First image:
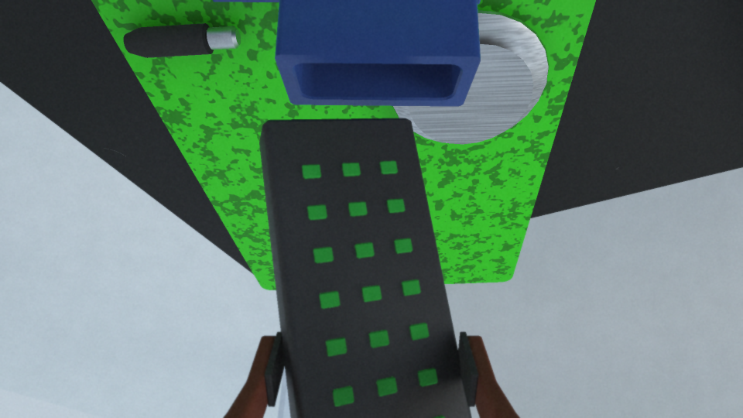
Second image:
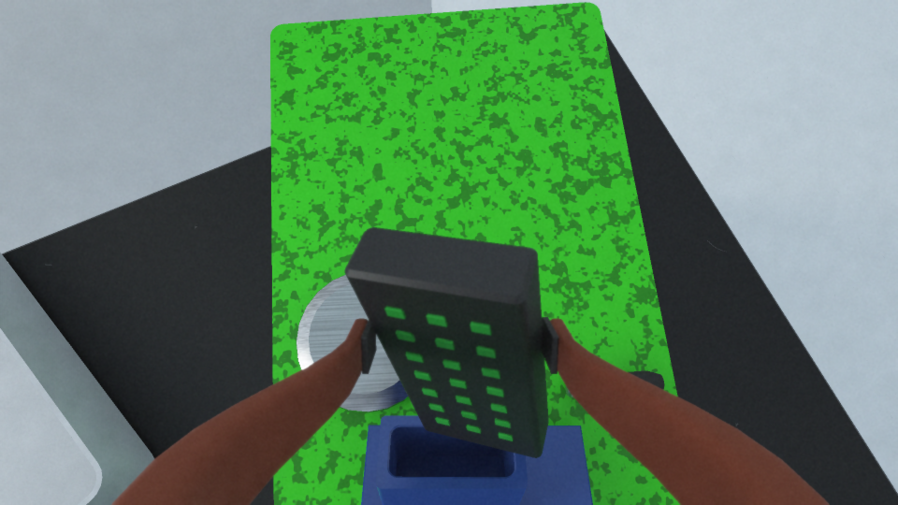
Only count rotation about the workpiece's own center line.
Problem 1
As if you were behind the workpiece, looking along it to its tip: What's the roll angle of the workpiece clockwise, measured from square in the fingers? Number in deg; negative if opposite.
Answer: 17.6
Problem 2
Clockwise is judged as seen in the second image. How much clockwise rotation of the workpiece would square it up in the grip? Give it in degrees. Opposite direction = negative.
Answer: -17.6
